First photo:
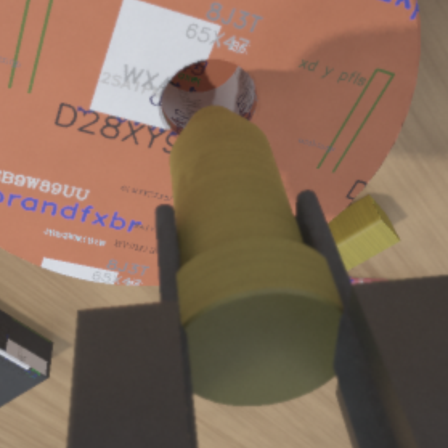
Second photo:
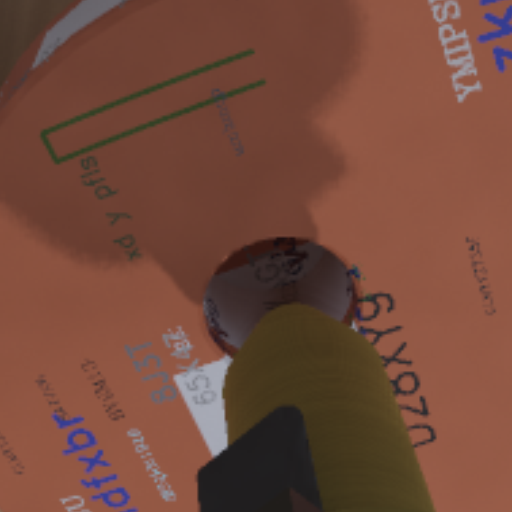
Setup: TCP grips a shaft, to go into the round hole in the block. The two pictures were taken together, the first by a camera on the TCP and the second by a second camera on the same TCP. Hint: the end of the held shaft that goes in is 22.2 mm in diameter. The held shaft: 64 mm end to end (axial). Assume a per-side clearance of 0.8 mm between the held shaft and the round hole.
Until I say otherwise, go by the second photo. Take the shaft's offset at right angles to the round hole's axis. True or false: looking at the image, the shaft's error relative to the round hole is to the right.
True
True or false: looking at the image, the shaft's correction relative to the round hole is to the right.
False
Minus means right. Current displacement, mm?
-0.7 mm
